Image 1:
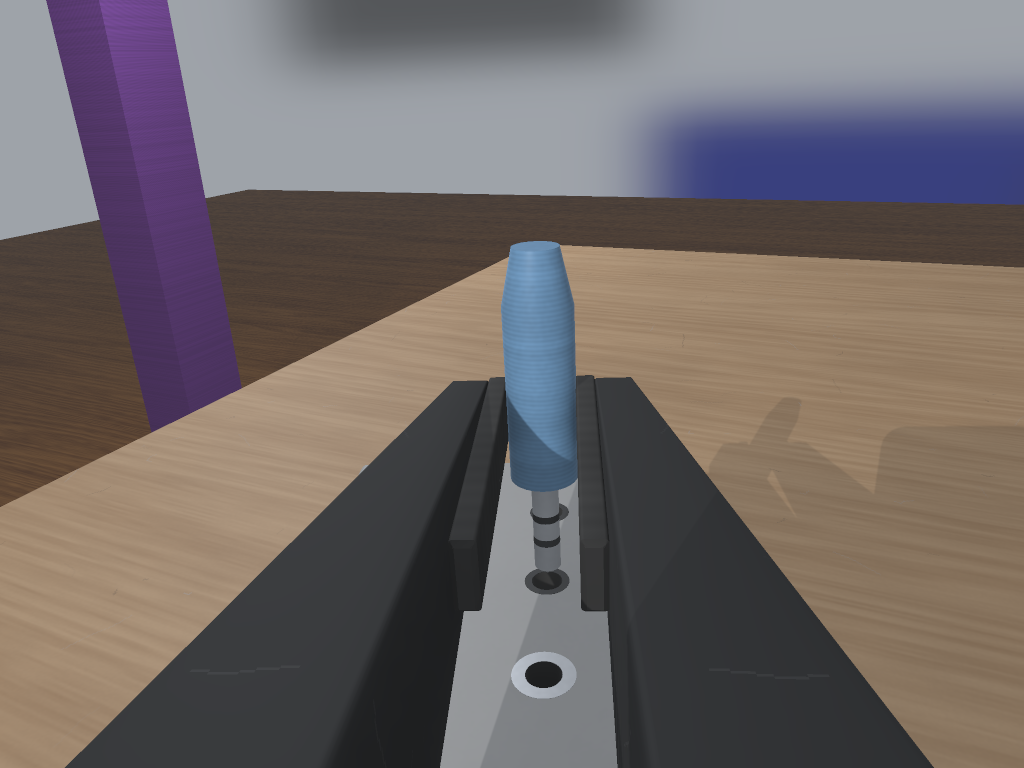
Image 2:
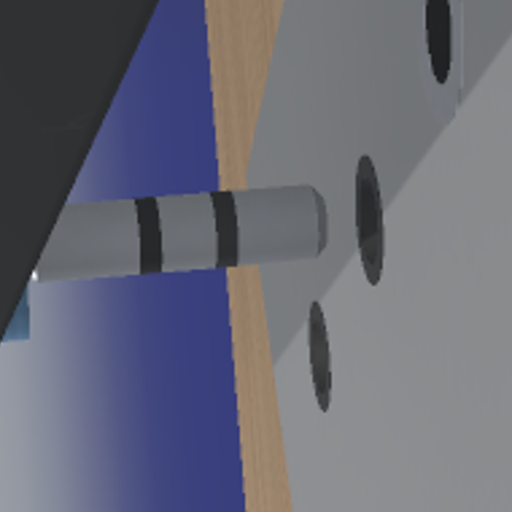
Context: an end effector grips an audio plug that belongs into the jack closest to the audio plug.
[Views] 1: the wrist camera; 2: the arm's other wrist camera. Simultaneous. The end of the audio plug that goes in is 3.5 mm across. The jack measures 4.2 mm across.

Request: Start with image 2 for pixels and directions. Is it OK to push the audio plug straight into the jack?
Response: Yes. It's lined up and straight, so push it straight in.

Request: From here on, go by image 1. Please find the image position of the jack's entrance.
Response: [547, 580]

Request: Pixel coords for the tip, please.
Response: [548, 566]

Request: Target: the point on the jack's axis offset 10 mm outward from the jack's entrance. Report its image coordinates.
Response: [544, 517]

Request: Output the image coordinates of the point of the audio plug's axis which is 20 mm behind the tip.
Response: [542, 432]

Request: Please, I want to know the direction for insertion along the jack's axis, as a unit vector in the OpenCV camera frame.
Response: [0.05, 0.93, 0.37]

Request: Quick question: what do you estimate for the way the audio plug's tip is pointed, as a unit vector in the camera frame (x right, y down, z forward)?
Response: [0.05, 0.93, 0.37]

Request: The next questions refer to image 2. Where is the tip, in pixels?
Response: [322, 221]

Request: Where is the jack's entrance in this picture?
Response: [369, 220]

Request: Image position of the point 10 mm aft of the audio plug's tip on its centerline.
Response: [108, 238]

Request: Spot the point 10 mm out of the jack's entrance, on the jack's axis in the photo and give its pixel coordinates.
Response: [154, 237]

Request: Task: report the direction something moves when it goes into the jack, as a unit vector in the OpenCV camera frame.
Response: [1.00, -0.08, 0.05]

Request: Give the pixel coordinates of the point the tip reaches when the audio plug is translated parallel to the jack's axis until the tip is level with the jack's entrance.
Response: [368, 217]

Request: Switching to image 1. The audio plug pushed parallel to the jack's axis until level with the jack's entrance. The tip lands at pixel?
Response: [548, 580]
